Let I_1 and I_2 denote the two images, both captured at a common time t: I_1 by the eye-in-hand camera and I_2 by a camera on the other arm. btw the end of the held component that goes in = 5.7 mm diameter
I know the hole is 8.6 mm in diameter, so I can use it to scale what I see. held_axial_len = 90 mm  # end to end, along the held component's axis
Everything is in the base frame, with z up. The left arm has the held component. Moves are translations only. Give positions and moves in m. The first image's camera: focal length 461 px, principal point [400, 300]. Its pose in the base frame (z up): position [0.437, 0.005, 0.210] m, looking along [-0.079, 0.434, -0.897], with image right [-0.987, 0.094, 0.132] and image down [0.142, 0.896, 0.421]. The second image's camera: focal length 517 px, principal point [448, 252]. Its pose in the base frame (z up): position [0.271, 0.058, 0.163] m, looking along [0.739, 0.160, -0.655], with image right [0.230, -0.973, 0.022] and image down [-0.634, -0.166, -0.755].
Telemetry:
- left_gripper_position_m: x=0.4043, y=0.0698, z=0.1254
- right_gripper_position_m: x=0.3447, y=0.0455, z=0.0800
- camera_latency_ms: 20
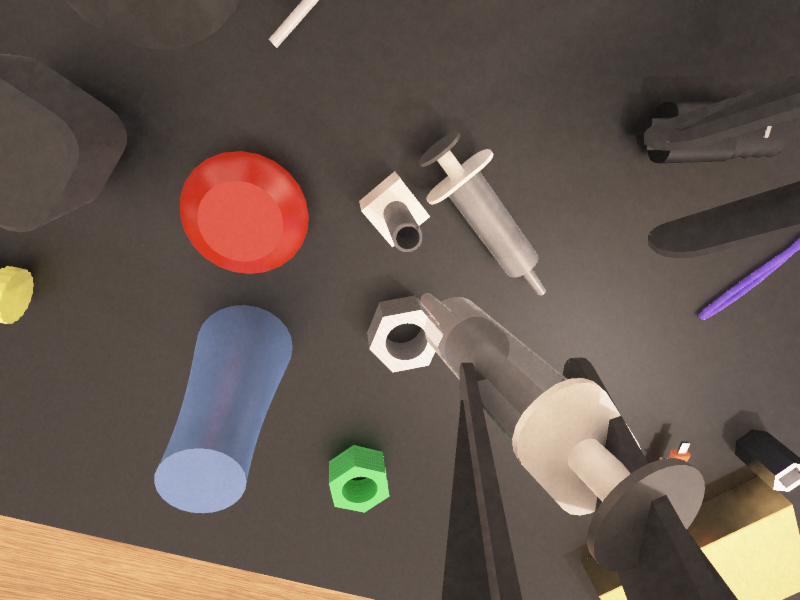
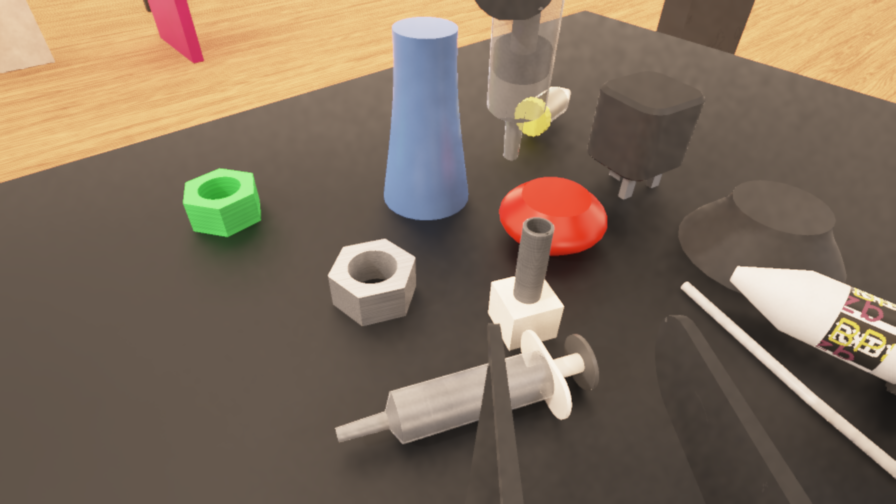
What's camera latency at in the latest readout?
20 ms
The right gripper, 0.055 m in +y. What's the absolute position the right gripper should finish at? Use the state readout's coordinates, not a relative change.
x=0.3447, y=0.1005, z=0.0800
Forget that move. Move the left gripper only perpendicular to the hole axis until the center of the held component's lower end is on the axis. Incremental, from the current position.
x=0.0010, y=-0.0124, z=0.0000
